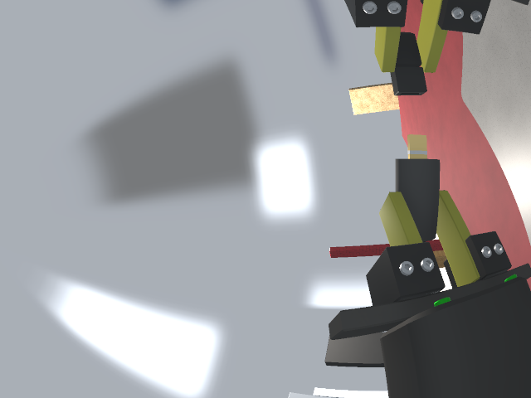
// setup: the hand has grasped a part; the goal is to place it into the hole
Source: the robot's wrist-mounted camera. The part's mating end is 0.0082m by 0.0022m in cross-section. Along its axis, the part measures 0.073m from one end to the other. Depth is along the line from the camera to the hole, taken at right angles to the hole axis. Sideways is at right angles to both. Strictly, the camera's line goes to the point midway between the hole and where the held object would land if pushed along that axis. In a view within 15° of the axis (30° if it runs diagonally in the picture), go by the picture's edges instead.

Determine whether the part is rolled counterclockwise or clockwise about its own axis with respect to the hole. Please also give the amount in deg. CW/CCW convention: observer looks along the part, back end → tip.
clockwise, 4°
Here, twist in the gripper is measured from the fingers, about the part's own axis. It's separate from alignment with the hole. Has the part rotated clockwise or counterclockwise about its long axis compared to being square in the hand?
counterclockwise
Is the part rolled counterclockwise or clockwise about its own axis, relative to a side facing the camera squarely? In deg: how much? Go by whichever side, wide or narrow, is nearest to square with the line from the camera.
clockwise, 24°
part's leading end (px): (416, 135)
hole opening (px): (410, 93)
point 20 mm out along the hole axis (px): (416, 140)
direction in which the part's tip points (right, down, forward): [-0.03, -0.99, -0.13]
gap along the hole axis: 18.0 mm
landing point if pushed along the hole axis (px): (411, 92)
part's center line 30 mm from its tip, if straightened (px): (419, 206)
